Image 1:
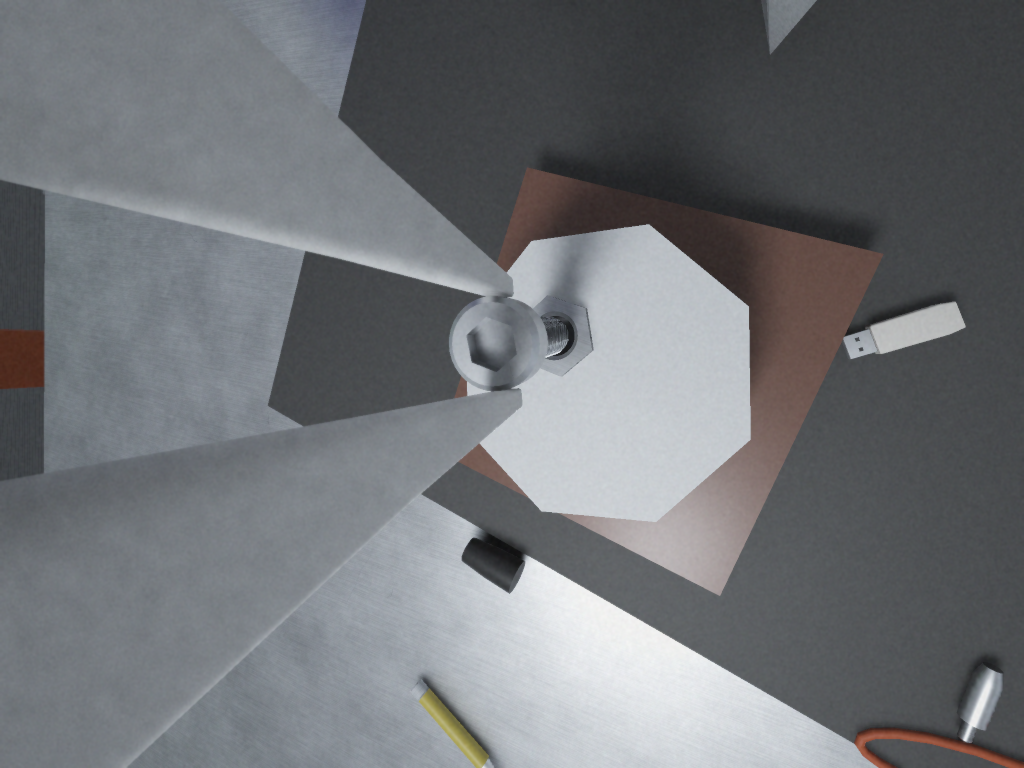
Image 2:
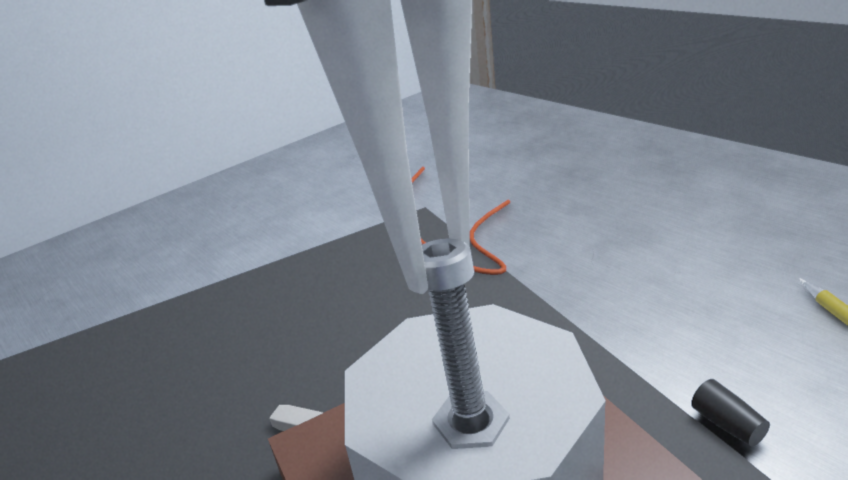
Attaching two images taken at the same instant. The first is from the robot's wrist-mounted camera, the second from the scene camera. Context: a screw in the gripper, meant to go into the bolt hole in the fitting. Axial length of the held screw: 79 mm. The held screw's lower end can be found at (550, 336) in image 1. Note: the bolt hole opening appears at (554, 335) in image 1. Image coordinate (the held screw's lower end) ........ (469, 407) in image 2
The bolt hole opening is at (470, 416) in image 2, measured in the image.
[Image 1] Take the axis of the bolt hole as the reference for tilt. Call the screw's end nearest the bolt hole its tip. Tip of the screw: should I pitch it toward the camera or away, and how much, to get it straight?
Toward, 8°
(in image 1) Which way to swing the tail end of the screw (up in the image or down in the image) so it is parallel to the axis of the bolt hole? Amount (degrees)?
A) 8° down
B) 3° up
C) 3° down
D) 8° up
B
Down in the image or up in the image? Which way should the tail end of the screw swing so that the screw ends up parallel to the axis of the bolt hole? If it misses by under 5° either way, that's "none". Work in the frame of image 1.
none
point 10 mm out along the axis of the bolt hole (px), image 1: (546, 335)
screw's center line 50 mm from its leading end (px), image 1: (520, 340)
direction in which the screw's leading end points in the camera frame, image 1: [0.26, -0.12, 0.96]
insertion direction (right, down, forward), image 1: [0.38, -0.06, 0.92]
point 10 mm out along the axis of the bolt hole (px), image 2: (468, 400)
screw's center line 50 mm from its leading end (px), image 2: (451, 312)
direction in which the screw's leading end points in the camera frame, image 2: [0.18, 0.90, 0.39]
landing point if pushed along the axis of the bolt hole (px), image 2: (470, 415)
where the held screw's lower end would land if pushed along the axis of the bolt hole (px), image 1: (554, 336)
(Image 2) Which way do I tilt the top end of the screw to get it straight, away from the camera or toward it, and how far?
Toward the camera, 8 degrees
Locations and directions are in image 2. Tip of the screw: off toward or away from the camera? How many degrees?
Toward, 8°
